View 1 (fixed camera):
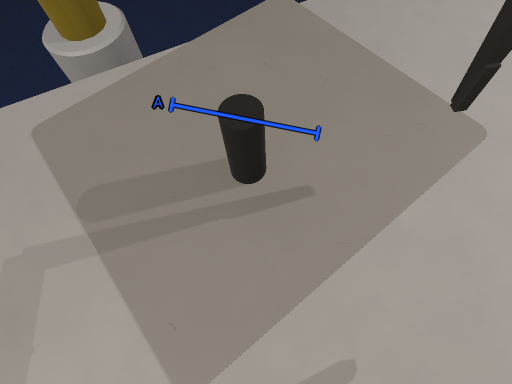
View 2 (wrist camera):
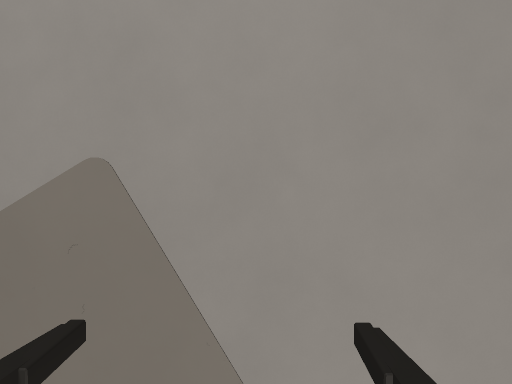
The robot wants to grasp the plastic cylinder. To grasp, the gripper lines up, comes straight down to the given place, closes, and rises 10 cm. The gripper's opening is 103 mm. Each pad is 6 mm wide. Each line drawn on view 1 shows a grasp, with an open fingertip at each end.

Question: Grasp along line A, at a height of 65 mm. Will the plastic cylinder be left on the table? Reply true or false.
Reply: false
